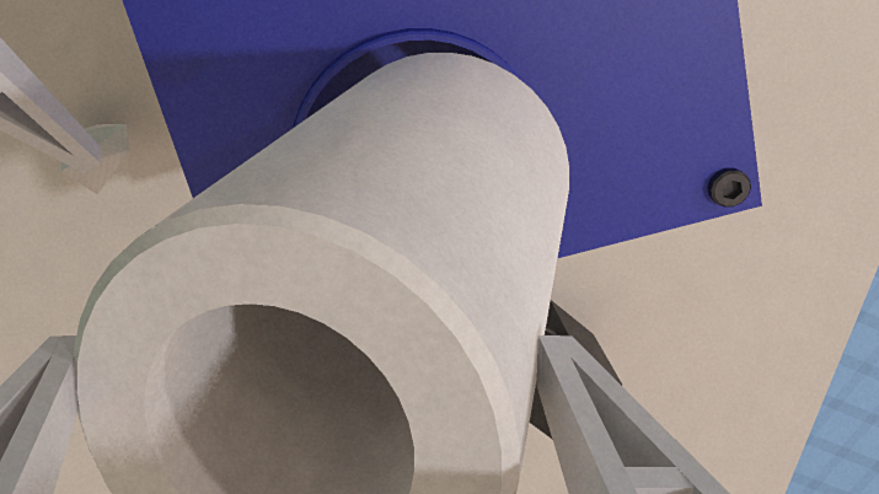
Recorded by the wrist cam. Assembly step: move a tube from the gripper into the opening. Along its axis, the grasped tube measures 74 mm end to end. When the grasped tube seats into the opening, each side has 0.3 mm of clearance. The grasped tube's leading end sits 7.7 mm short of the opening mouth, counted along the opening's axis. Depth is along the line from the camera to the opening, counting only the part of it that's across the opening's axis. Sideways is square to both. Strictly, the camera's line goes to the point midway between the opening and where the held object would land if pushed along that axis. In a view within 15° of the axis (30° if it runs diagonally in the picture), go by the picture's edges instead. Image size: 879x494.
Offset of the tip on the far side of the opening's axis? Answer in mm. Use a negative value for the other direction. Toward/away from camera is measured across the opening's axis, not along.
1
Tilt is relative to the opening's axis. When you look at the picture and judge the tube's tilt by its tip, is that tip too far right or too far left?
The tip is too far right.
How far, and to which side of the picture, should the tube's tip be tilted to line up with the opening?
16.7° to the left
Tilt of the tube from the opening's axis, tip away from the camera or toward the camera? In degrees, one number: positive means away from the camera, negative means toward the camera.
9.6
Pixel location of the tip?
(441, 174)
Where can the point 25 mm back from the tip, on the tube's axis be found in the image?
(406, 228)
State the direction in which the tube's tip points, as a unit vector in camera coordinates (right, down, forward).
[0.32, -0.29, 0.90]
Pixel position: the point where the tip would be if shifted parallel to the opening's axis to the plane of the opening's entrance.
(434, 159)
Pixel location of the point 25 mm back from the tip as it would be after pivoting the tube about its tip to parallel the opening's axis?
(469, 238)
